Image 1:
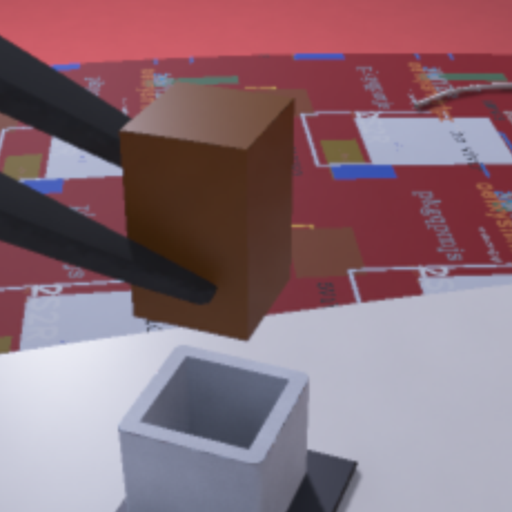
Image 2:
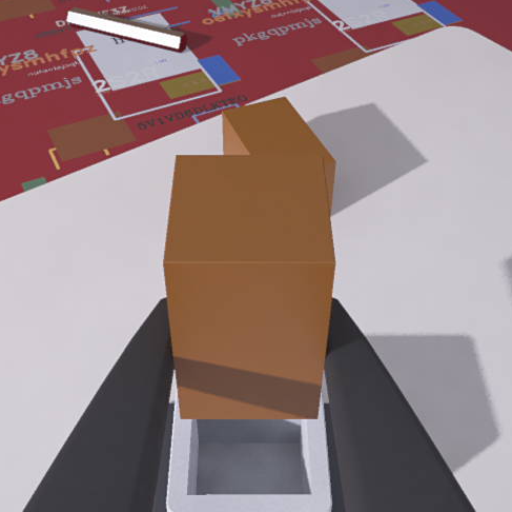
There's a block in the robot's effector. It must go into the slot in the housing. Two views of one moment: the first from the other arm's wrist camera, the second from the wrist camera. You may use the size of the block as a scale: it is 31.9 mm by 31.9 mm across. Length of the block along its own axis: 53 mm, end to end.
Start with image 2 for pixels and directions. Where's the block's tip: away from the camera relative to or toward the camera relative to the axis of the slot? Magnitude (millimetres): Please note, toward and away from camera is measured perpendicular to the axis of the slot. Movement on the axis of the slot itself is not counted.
Away, 0.1 mm
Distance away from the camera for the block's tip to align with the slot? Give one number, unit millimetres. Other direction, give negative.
-0.1
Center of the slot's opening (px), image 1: (216, 400)
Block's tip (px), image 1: (213, 297)
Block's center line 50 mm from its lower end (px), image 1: (209, 124)
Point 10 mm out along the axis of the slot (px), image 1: (215, 372)
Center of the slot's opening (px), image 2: (249, 437)
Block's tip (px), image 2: (249, 362)
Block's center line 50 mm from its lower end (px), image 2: (249, 215)
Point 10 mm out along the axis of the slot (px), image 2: (249, 418)
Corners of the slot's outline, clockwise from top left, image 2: (193, 387), (304, 387), (311, 494), (186, 494)
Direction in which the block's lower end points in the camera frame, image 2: [0.00, 0.75, 0.67]
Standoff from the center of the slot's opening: 35.1 mm
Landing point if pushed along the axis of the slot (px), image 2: (249, 437)
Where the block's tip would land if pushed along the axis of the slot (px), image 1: (216, 400)
